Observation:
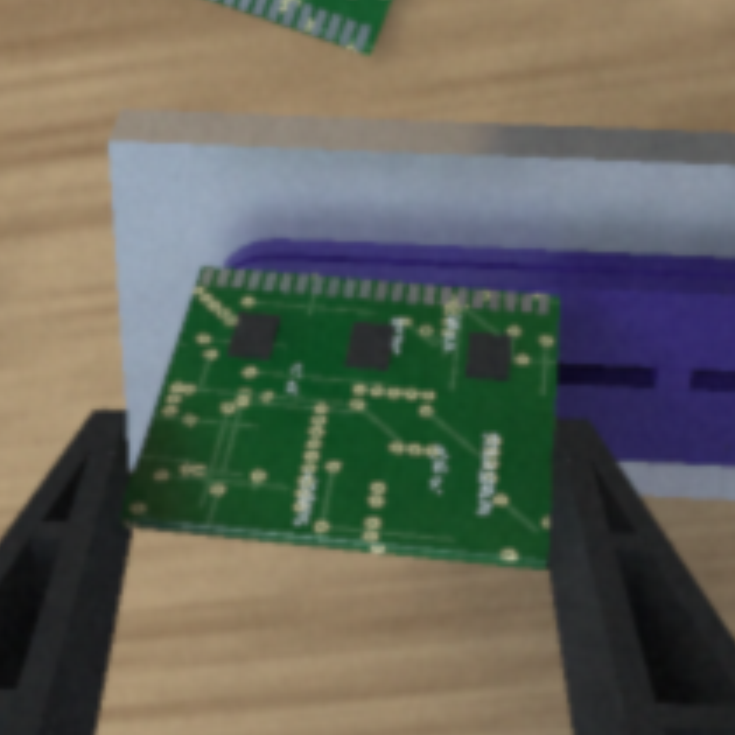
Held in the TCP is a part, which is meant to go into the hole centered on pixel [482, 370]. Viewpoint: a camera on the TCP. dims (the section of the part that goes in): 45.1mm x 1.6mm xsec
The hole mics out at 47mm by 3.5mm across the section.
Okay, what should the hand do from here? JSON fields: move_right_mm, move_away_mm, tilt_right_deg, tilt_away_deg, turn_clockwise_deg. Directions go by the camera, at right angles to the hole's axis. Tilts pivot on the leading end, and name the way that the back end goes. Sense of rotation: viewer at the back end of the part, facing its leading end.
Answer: {"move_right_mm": 13.5, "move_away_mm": 18.2, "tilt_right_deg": 5, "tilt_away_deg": -6, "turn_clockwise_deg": 0}
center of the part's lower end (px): (378, 284)
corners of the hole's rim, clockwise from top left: (308, 351), (658, 367), (655, 388), (308, 373)
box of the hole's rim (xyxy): [308, 351, 658, 388]
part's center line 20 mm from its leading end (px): (359, 388)
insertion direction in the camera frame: [0.06, -0.54, 0.84]
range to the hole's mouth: 21.7 cm
